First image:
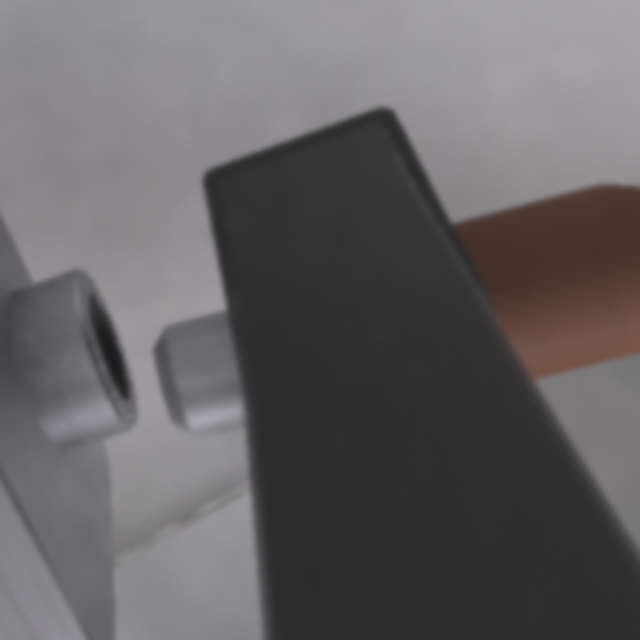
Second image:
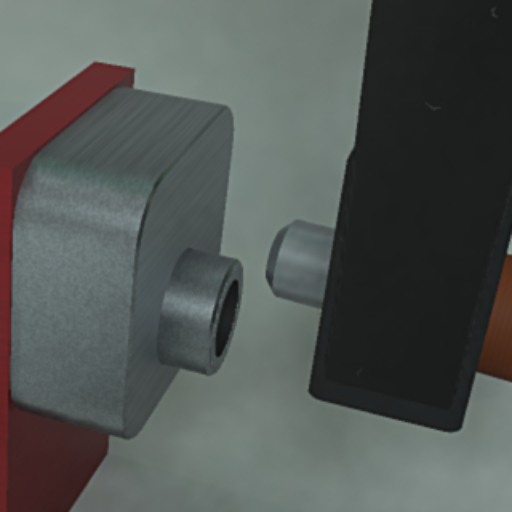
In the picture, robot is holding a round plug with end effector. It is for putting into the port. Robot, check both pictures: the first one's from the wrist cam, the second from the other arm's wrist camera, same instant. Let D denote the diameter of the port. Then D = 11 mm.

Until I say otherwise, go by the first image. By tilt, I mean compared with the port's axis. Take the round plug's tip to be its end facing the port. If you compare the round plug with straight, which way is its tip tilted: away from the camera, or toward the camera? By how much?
Toward the camera, 3 degrees

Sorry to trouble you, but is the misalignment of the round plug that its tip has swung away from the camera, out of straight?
No

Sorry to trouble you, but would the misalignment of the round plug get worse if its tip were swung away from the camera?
No

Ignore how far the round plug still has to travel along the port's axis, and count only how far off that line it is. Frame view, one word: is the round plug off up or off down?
down

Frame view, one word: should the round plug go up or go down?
up

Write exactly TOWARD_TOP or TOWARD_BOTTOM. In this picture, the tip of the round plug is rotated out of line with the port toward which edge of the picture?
TOWARD_TOP

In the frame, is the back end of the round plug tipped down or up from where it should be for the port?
down

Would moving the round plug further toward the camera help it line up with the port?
No
